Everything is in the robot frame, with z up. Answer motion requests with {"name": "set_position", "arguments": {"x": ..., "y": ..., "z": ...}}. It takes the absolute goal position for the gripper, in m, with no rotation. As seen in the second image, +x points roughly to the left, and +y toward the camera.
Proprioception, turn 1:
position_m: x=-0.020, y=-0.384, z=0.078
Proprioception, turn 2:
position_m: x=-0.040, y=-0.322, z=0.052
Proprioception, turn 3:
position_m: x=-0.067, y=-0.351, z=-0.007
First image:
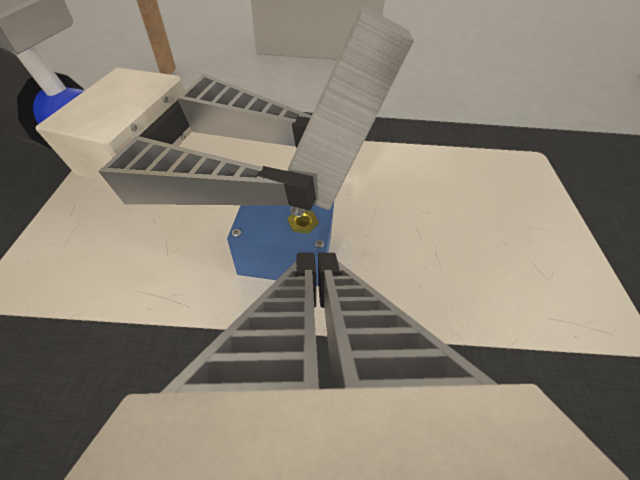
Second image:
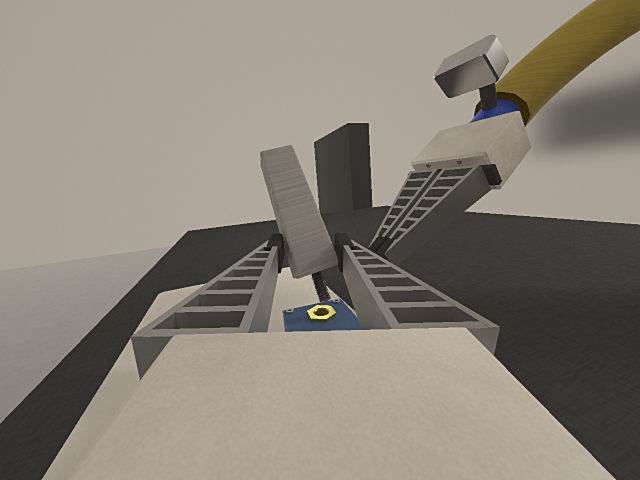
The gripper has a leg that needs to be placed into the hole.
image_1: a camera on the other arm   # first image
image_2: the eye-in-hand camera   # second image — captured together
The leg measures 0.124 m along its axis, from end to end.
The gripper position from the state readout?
x=-0.067, y=-0.351, z=-0.007

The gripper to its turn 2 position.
{"name": "set_position", "arguments": {"x": -0.040, "y": -0.322, "z": 0.052}}
